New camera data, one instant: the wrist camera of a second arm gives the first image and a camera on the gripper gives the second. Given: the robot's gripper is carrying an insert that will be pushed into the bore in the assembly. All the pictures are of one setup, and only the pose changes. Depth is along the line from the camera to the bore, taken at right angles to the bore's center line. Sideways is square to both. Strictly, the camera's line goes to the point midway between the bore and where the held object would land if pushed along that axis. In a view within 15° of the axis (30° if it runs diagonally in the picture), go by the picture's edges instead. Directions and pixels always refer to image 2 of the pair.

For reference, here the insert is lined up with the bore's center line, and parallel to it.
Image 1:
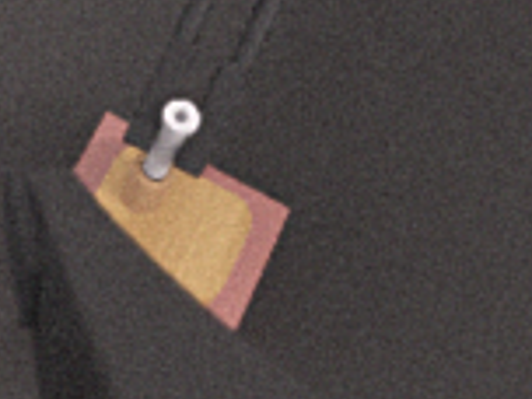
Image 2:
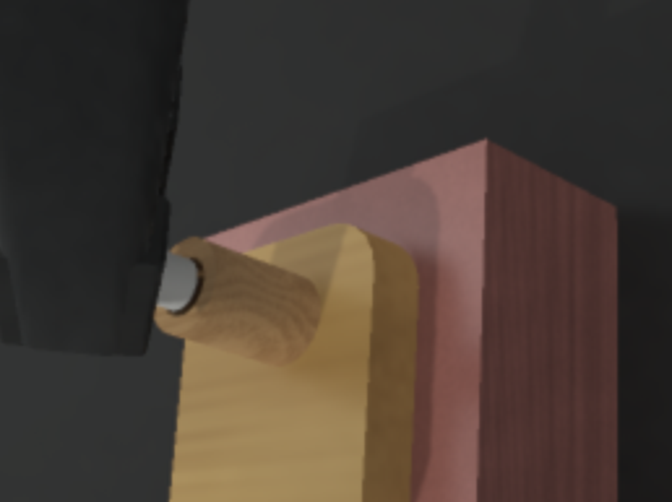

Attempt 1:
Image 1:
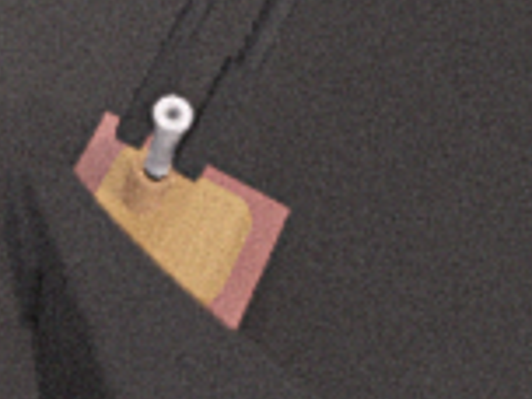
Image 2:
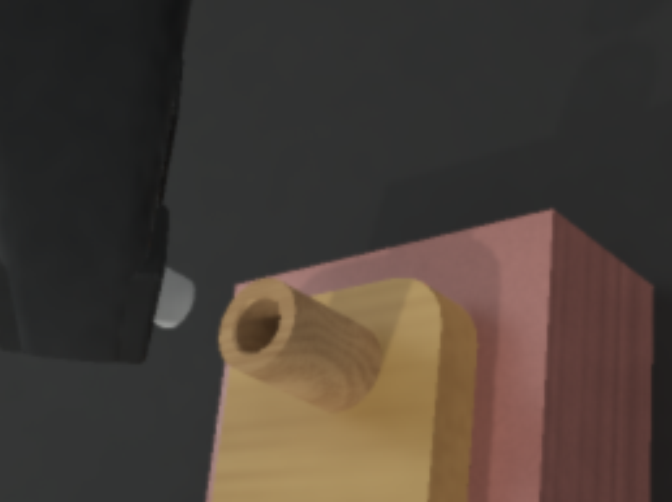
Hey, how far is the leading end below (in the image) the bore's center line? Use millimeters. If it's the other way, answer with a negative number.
+2
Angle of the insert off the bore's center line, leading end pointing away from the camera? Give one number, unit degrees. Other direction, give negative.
-6
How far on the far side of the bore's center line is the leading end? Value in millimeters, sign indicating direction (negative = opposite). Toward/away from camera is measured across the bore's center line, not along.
+3
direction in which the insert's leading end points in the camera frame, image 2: [0.78, 0.38, 0.50]

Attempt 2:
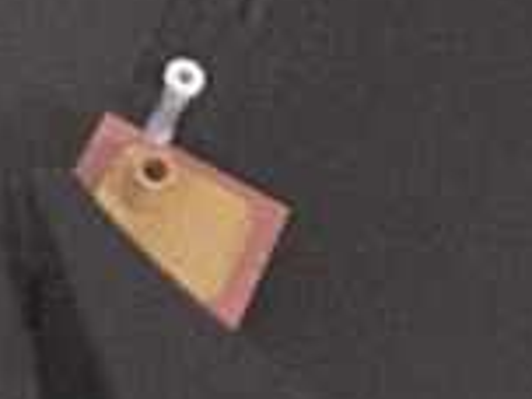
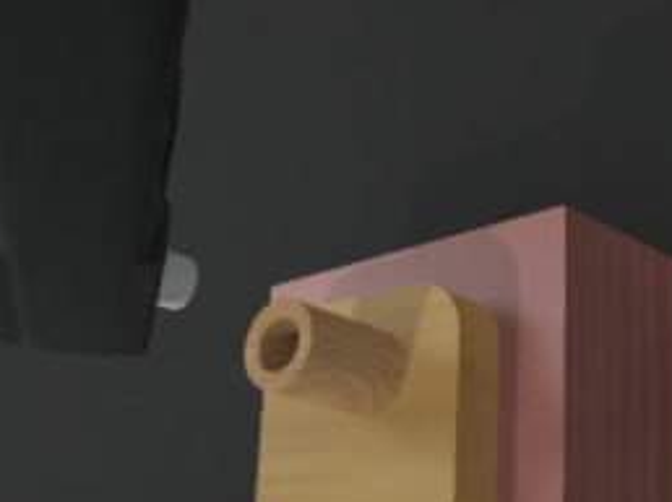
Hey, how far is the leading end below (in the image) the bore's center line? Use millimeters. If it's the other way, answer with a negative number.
-3
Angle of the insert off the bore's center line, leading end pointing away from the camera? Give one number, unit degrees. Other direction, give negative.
0
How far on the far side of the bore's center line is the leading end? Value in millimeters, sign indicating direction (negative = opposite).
+1
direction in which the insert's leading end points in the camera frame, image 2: [0.83, 0.22, 0.51]

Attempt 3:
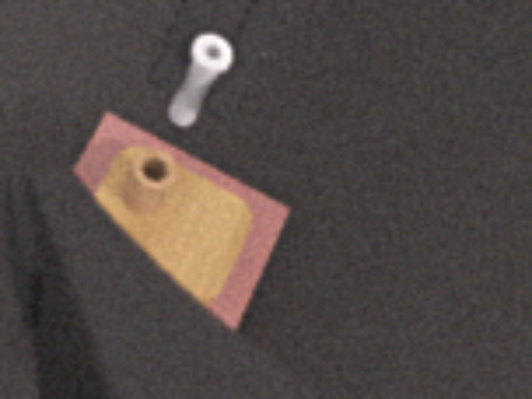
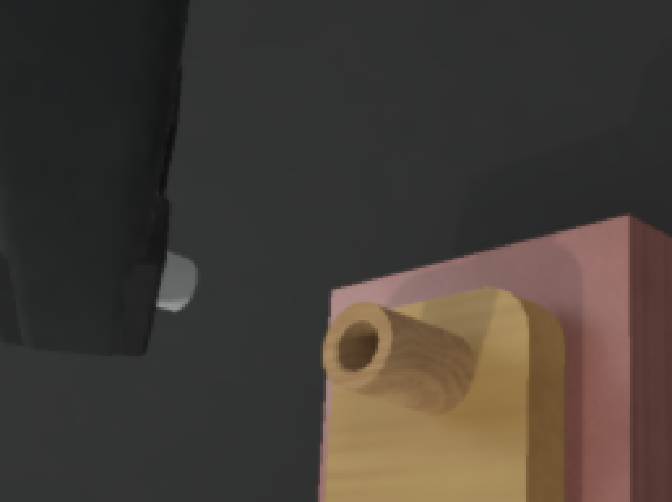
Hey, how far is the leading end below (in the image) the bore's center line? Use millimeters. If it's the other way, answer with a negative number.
0
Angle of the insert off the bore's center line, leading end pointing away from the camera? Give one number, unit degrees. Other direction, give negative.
0
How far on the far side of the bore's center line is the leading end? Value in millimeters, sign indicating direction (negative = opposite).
0
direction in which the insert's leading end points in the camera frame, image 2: [0.82, 0.23, 0.52]

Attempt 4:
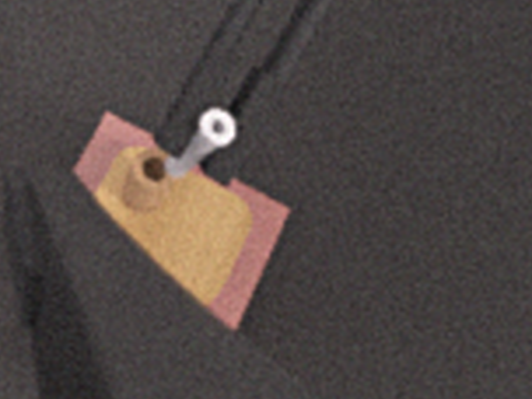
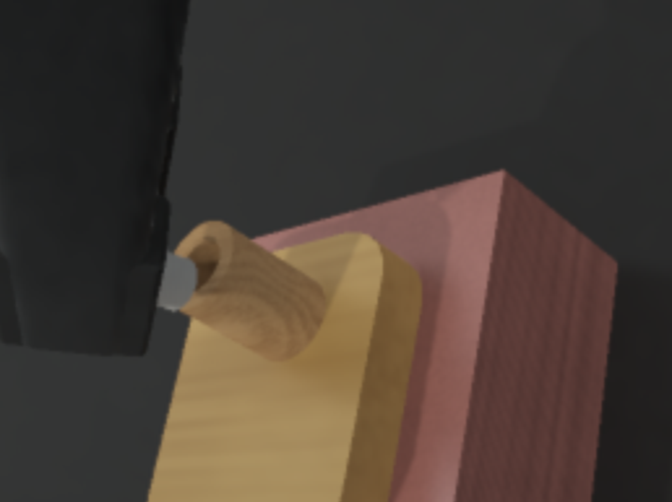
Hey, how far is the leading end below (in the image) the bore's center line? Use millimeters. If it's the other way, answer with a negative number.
+3
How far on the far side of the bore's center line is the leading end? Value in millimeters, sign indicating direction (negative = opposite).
-4
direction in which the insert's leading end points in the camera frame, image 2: [0.82, 0.23, 0.52]

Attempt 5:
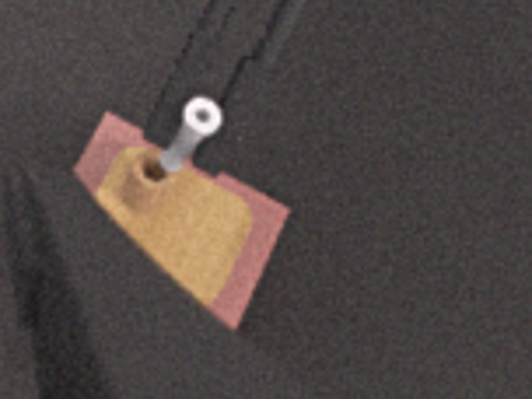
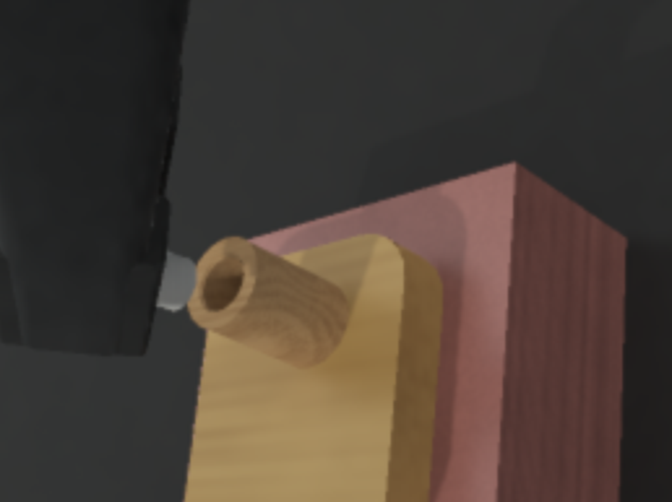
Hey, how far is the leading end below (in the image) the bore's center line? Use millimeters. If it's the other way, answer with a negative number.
+2
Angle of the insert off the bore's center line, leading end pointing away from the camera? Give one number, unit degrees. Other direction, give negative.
-2
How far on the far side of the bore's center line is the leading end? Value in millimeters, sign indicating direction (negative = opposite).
-2
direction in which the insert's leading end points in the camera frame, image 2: [0.82, 0.23, 0.52]
